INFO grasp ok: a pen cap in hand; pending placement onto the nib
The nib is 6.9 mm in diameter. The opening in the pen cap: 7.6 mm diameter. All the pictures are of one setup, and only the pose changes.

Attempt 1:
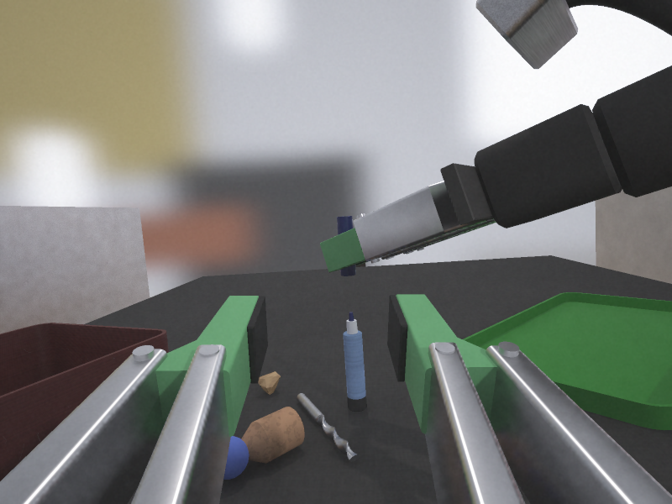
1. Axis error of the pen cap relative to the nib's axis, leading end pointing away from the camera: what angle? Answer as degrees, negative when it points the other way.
0
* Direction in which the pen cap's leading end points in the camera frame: [0.07, 0.99, 0.10]
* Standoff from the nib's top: 0.0236 m

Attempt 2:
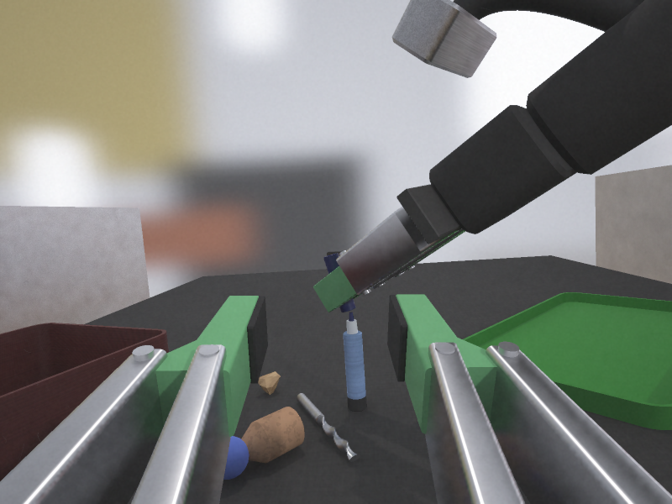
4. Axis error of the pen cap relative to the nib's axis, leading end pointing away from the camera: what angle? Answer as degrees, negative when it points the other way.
-4
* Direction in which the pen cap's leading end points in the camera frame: [0.31, 0.95, 0.02]
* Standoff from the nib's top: 0.0013 m

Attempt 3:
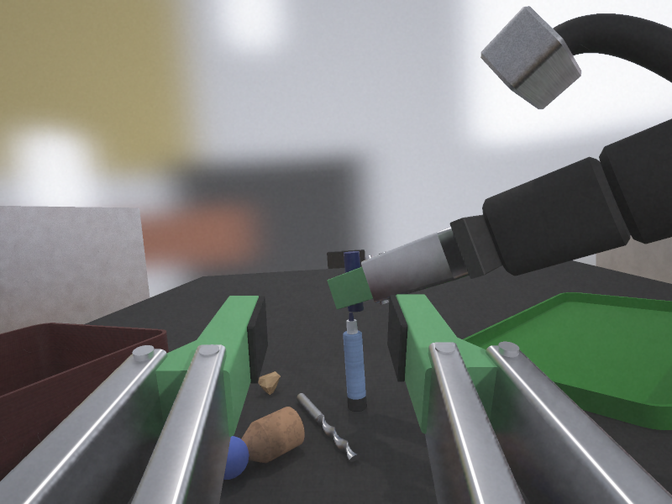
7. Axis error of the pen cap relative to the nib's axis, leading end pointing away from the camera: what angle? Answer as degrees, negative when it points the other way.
0
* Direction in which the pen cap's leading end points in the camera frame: [0.08, 0.99, 0.09]
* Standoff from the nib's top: 0.0016 m

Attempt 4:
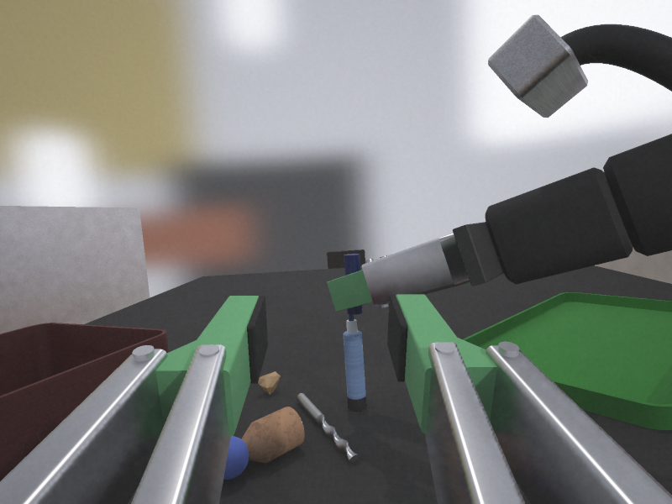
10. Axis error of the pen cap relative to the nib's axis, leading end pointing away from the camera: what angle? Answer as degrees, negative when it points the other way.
-1
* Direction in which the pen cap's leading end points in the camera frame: [0.06, 0.99, 0.08]
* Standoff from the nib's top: 0.0002 m

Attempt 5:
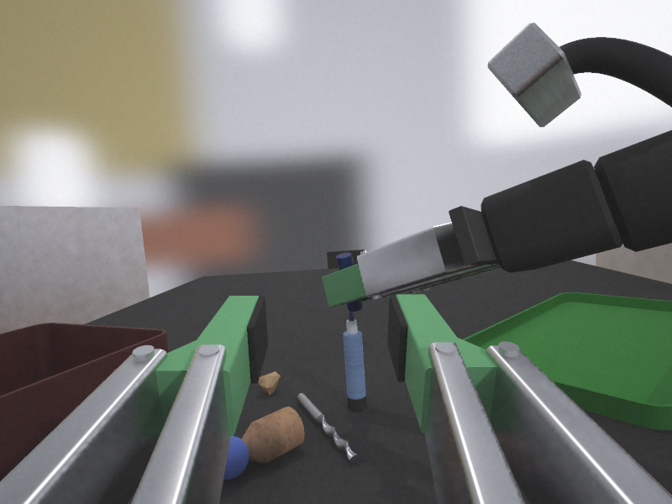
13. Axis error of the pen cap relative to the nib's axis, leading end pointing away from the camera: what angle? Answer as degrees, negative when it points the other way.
12
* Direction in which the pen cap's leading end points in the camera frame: [0.21, 0.93, 0.30]
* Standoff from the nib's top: 0.0013 m

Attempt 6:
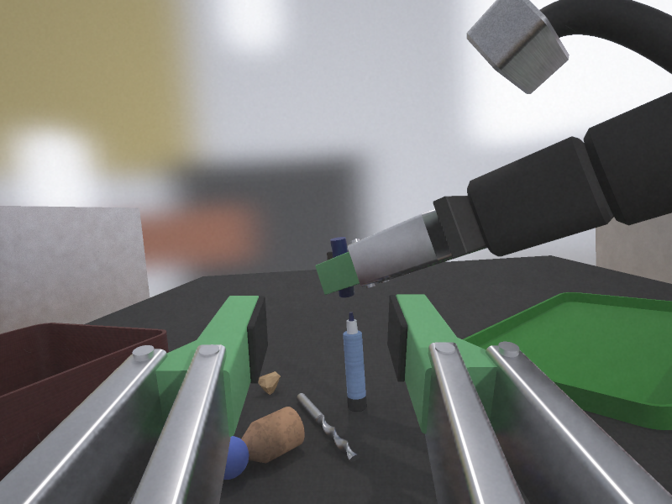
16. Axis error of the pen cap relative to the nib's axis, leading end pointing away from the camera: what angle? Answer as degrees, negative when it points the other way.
7
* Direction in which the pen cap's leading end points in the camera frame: [0.16, 0.97, 0.20]
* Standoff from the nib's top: 0.0108 m

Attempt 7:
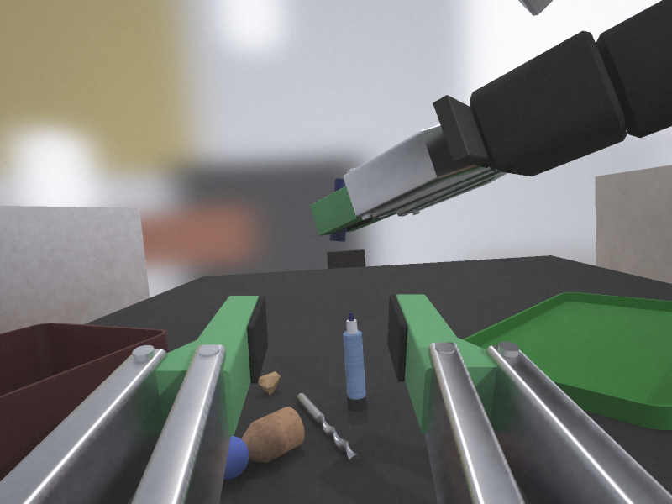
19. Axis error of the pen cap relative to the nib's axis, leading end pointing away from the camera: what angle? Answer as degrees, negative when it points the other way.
-2
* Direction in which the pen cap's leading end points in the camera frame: [-0.09, 0.99, 0.05]
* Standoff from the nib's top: 0.0455 m

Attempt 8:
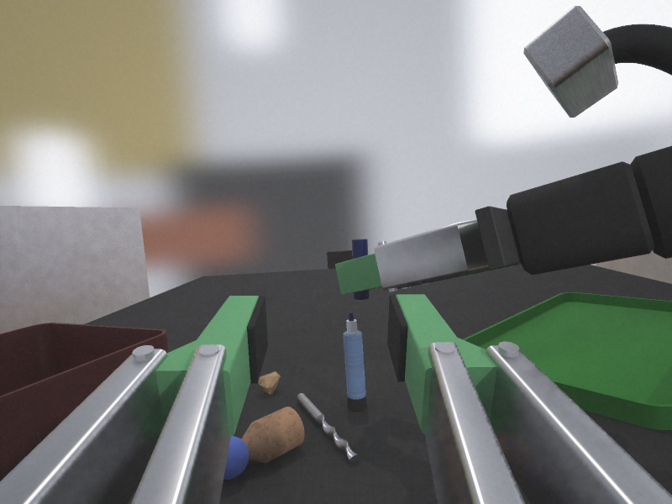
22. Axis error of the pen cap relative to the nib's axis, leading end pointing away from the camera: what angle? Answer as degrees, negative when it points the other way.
-1
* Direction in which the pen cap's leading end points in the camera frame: [0.03, 1.00, 0.08]
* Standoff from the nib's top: 0.0092 m
